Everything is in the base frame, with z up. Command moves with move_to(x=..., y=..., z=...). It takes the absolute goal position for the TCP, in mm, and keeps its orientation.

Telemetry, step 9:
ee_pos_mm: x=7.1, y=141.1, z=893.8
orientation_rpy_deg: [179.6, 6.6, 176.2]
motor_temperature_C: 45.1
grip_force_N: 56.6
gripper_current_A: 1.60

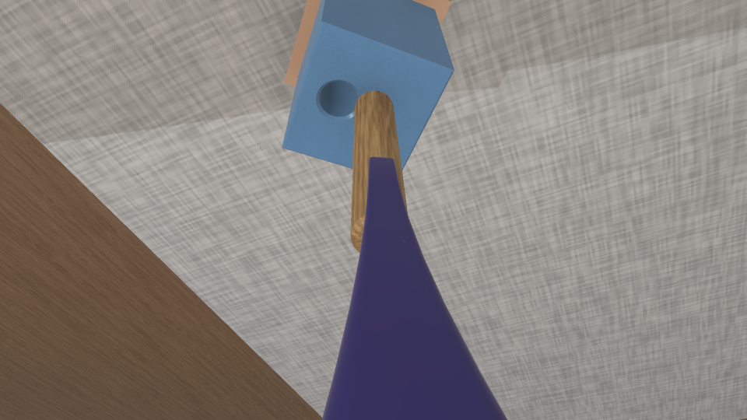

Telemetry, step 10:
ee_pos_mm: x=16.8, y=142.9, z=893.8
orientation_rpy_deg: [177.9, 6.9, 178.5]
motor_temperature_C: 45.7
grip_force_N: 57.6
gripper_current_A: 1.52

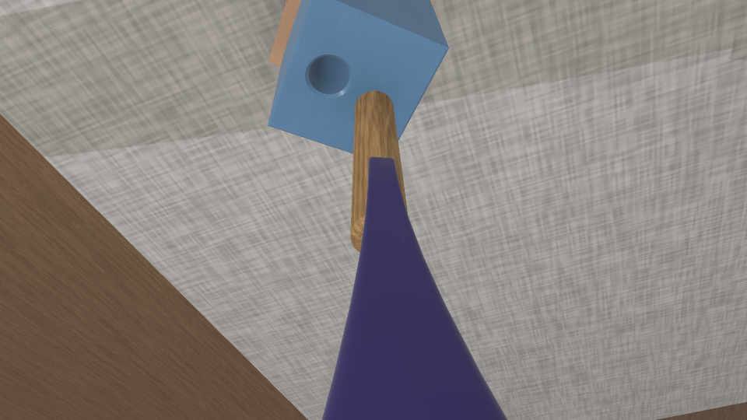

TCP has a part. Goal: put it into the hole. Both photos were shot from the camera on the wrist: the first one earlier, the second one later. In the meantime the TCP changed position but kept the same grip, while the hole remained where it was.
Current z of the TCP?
893.8 mm
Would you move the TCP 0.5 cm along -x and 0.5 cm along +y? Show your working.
Now at x=16.8, y=142.9, z=893.8
Move by x=-5.0, y=5.0, z=0.0
x: 16.8 - 5.0 = 11.8
y: 142.9 + 5.0 = 147.9
z: 893.8 + 0.0 = 893.8
So: move_to(x=11.8, y=147.9, z=893.8)
